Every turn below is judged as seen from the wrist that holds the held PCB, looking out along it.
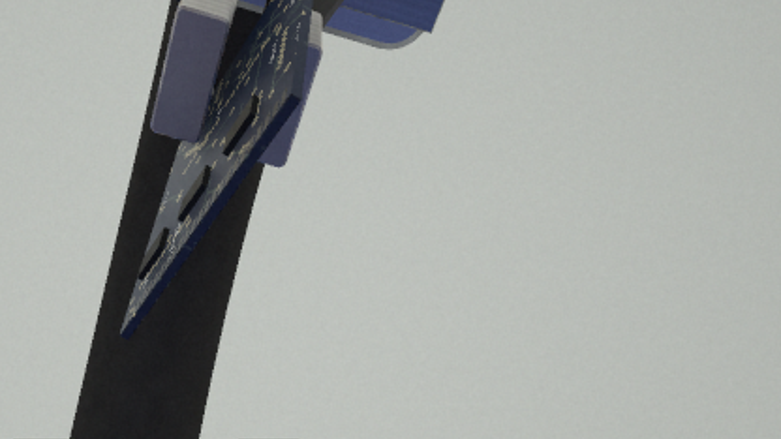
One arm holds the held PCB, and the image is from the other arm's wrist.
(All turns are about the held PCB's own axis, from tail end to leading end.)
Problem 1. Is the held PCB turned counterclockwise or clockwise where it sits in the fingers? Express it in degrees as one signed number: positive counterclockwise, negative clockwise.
16.1
